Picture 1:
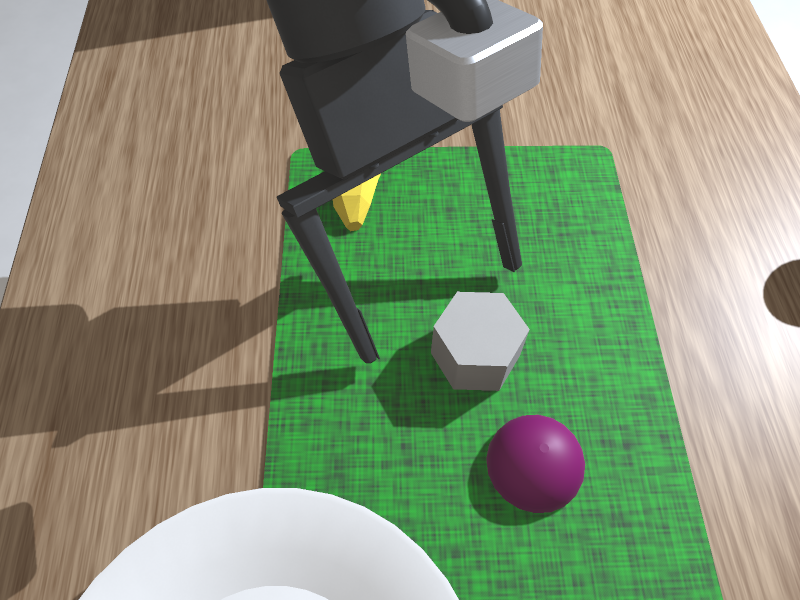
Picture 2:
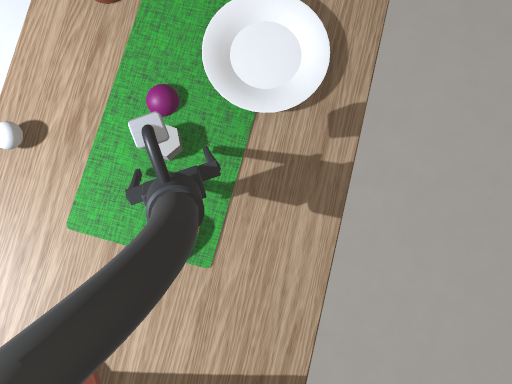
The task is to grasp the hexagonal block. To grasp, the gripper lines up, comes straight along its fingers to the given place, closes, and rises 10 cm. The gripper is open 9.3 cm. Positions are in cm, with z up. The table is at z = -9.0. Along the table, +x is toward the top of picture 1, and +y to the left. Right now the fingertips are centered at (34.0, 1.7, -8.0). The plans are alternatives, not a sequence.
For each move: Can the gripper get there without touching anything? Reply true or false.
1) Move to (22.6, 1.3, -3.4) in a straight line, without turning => false
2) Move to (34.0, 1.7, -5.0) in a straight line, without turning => true
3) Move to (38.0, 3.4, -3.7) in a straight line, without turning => true
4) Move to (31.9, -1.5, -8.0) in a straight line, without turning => true
